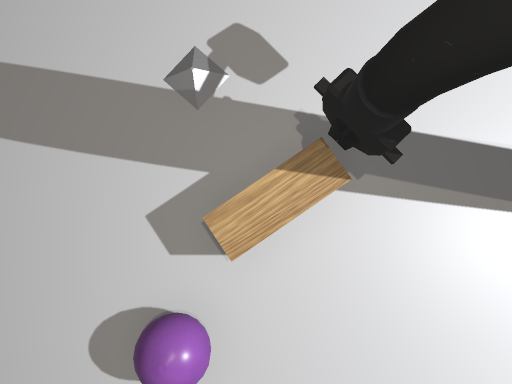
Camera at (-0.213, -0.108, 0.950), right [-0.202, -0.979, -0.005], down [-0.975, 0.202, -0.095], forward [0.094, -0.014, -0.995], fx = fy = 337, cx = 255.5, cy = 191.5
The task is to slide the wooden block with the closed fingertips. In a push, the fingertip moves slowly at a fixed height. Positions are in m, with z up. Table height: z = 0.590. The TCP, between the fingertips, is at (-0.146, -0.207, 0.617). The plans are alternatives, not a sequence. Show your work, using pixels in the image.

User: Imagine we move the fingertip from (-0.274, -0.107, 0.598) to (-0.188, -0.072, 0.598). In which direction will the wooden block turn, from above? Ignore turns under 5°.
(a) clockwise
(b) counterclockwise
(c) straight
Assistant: Center of mass: (275, 200)
Path: (269, 282) to (218, 207)
Looking along the push, its line passes 0.051 m left of the center of mass.
Pushing on the left turns it clockwise.
Answer: a

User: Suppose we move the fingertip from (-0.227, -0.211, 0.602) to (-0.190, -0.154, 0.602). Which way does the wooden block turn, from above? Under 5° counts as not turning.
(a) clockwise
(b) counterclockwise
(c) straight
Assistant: Center of mass: (275, 200)
Path: (358, 217) to (296, 193)
Looking along the push, its line passes 0.017 m right of the center of mass.
Pushing on the right turns it counterclockwise.
Answer: b

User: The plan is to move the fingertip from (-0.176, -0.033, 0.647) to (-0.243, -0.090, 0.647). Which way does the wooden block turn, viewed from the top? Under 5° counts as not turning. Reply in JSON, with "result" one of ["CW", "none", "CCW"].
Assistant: Center of mass: (275, 200)
Path: (168, 200) to (244, 261)
Looking along the push, its line passes 0.061 m right of the center of mass.
Pushing on the right turns it counterclockwise.
Answer: {"result": "CCW"}

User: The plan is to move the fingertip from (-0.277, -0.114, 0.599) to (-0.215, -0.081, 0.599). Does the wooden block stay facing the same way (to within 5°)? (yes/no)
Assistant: Center of mass: (275, 200)
Path: (276, 284) to (232, 231)
Looking along the push, its line passes 0.053 m left of the center of mass.
Pushing on the left turns it clockwise.
Answer: no
